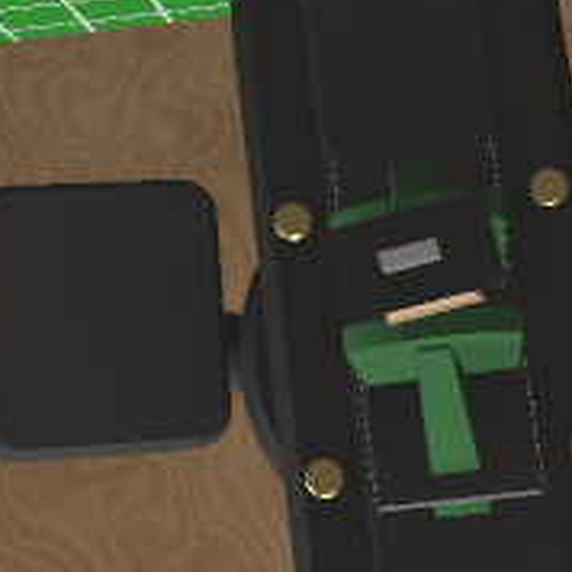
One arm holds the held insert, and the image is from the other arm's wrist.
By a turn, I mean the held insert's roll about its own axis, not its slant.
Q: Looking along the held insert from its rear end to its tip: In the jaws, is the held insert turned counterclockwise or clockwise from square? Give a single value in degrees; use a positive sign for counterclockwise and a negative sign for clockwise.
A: -7.4
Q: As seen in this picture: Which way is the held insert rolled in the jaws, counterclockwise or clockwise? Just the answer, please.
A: Counterclockwise
